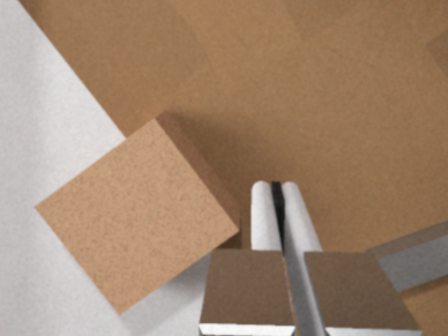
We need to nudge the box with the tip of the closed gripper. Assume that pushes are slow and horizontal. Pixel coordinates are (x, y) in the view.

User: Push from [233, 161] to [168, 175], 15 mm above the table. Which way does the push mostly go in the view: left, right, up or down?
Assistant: left

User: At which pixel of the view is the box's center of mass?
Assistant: [144, 207]

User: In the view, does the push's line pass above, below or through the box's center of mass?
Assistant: Above it

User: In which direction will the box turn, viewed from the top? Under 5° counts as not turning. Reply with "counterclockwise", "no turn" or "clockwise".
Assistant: counterclockwise
